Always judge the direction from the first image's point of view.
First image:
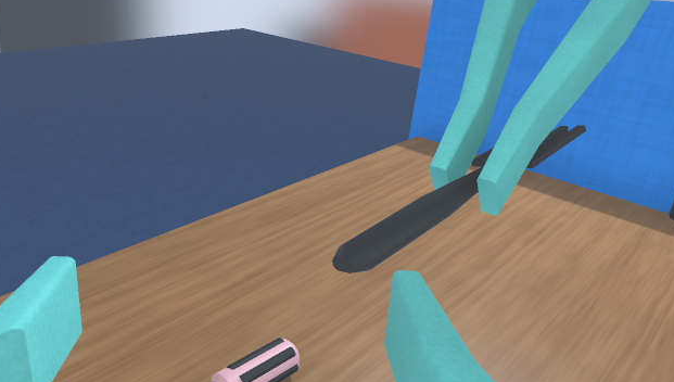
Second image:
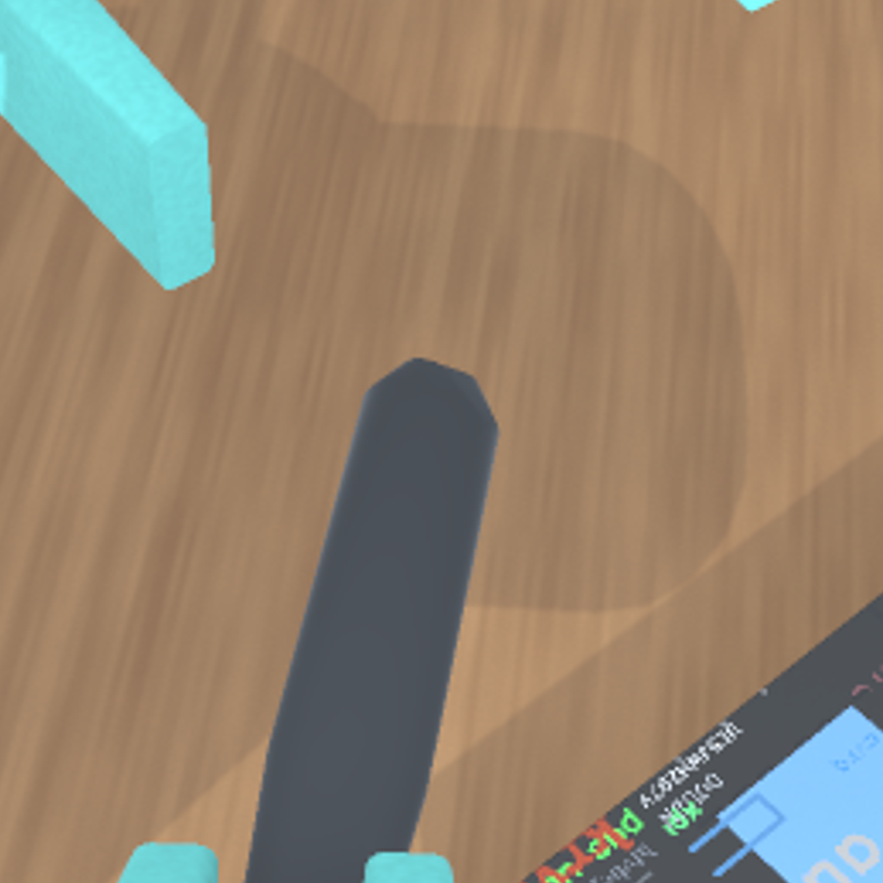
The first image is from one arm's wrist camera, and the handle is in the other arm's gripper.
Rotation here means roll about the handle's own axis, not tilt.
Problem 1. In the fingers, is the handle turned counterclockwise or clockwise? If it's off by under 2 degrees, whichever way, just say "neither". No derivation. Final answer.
counterclockwise
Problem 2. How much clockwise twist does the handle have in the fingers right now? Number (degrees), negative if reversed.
-16
